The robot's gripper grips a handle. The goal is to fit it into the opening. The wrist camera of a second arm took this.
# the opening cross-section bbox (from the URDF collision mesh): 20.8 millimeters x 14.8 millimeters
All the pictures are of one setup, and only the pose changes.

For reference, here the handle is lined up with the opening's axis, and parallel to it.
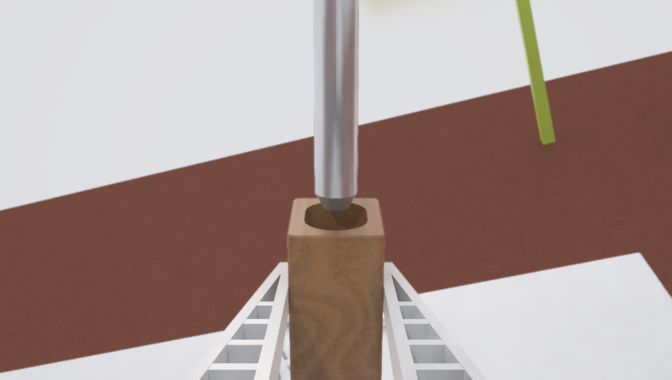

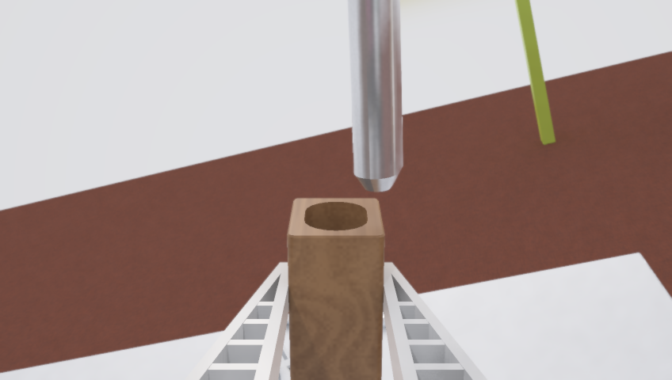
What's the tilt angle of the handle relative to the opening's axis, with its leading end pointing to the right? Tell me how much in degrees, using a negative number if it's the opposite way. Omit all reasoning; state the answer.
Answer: 3
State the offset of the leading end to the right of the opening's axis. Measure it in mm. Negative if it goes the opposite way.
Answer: 10.1
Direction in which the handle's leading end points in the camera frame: [0.05, 0.95, 0.31]

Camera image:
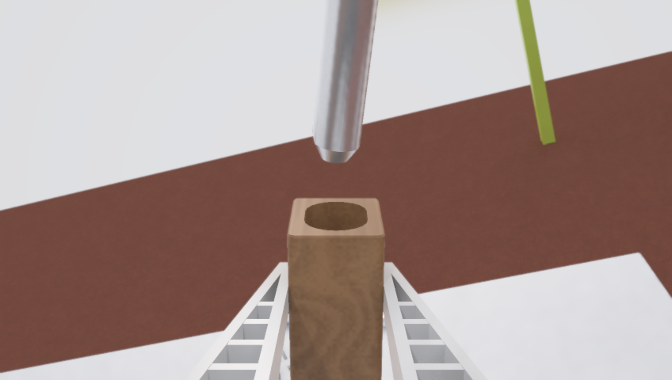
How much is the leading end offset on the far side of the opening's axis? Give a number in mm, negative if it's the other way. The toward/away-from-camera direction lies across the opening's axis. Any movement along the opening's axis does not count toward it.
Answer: -7.5
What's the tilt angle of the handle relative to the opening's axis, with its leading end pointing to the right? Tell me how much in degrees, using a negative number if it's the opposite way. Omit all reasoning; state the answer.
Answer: -6
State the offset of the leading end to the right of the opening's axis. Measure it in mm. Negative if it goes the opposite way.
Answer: -0.5
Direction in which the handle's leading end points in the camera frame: [-0.10, 0.90, 0.43]

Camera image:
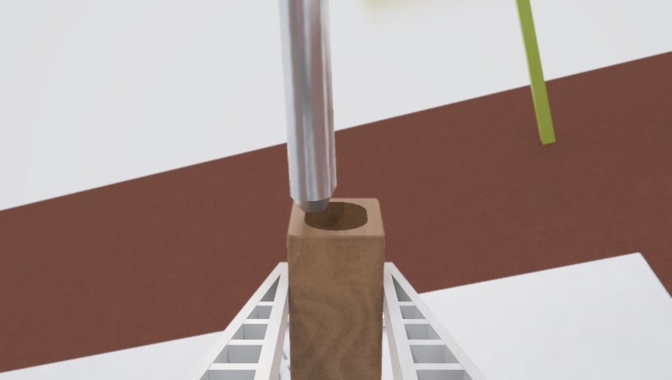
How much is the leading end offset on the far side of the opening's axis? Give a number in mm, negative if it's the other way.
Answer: 2.2
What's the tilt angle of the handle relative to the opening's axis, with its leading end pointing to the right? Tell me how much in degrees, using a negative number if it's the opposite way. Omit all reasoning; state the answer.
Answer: 2
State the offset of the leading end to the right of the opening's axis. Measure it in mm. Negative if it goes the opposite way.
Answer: -5.0
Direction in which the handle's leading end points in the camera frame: [0.04, 0.94, 0.33]

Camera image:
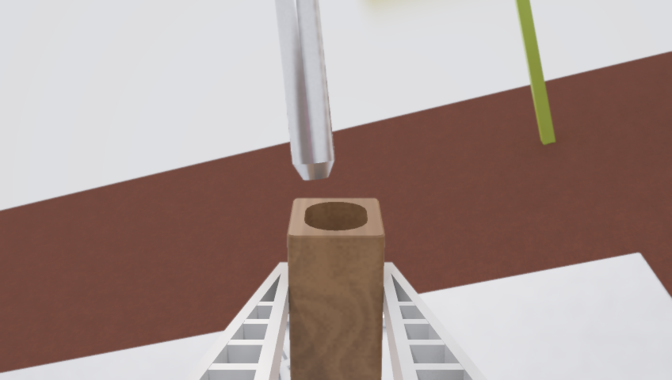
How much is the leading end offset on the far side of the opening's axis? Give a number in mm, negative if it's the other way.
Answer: 1.6
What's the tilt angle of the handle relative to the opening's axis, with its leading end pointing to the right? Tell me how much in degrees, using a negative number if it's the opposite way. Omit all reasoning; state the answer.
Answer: 6
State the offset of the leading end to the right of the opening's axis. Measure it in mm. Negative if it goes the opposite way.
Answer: -4.7
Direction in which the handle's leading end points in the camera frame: [0.10, 0.99, 0.13]

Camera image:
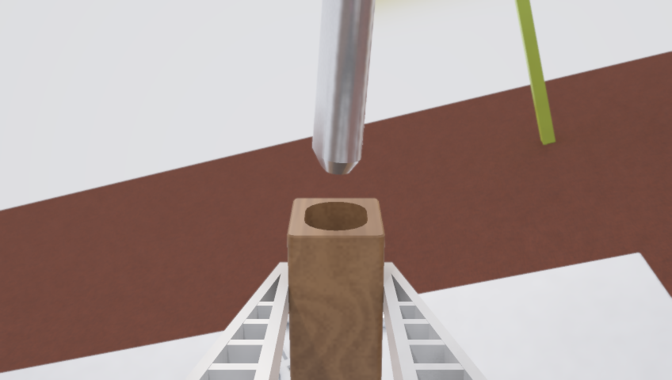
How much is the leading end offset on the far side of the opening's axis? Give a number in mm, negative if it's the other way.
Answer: 8.0
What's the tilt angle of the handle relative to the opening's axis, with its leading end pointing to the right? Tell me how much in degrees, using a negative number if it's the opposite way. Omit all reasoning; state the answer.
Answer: -4
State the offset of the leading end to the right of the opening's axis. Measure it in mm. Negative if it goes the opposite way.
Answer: -0.2
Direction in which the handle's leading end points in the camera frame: [-0.08, 0.93, 0.36]

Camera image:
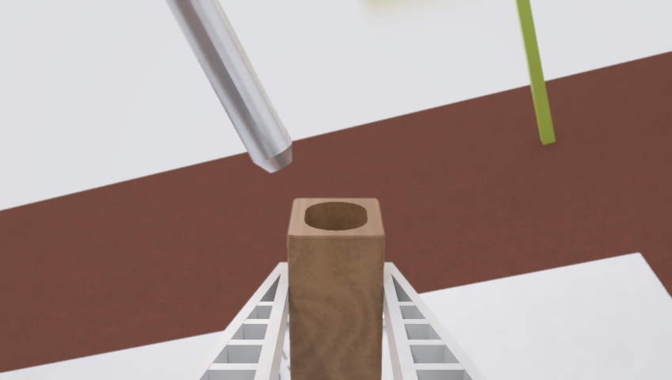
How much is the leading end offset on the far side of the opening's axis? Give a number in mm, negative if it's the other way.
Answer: -0.3
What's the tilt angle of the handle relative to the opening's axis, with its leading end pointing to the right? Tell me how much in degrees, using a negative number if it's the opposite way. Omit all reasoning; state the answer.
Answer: 26
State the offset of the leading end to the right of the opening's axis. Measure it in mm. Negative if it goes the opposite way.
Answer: -12.9
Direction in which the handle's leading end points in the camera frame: [0.44, 0.85, 0.30]

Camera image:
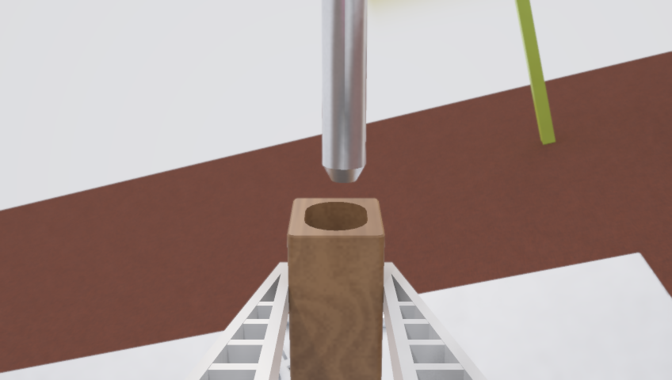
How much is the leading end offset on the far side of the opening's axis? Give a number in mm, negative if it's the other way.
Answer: 0.0
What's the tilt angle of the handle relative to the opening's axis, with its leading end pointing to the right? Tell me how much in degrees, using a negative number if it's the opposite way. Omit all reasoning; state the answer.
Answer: 0
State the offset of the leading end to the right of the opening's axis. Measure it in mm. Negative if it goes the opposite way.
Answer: 1.8
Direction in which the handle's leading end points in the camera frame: [0.00, 0.96, 0.29]
